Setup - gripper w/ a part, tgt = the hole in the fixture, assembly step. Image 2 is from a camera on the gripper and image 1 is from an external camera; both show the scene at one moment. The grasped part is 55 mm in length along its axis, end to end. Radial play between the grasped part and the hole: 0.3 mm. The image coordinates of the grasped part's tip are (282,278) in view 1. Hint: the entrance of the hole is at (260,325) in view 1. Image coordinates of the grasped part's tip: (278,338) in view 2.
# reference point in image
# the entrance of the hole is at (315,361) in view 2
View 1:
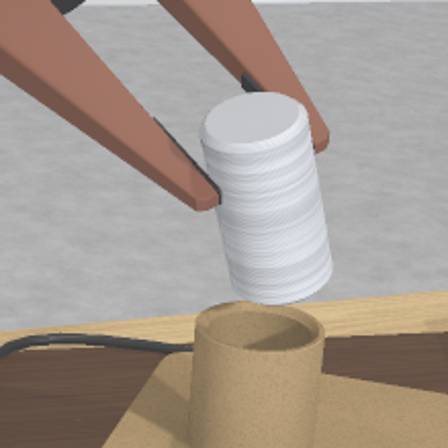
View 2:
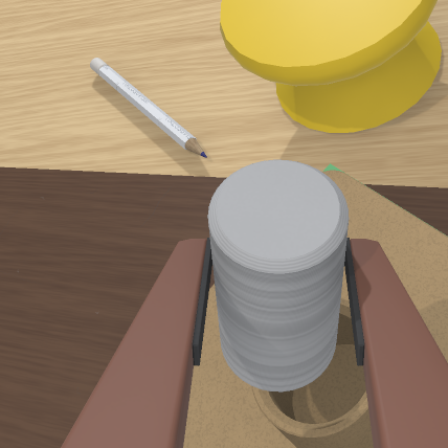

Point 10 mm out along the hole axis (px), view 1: (263,294)
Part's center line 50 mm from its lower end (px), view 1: (254,132)
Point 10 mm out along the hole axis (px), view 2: (304,347)
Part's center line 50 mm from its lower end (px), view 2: (278,220)
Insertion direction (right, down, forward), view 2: [0.34, 0.65, 0.68]
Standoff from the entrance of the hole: 15 mm
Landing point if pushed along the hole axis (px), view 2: (296,360)
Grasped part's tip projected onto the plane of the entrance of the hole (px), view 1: (278,324)

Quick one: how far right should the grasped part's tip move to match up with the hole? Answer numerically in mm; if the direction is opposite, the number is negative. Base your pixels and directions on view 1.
-5

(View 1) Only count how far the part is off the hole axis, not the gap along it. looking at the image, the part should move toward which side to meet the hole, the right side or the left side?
the left side

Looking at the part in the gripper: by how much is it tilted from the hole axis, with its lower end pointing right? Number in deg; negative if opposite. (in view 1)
+13.2

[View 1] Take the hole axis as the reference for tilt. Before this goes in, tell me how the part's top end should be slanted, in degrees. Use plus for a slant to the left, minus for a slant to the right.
-13.2°

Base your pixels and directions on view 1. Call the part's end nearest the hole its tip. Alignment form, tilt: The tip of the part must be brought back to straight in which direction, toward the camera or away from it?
The tip must be brought back 15.4° toward the camera.

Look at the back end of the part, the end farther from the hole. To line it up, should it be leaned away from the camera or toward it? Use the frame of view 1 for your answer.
Away

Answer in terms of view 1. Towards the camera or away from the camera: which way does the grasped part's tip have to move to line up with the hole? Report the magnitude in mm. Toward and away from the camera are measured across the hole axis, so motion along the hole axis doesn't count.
Towards, 2 mm

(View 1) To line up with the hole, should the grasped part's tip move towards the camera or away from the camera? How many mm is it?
Towards, 2 mm

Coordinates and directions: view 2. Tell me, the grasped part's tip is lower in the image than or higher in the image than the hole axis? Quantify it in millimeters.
Higher, 1 mm

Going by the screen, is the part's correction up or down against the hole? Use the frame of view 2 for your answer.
The correction is down on the screen.
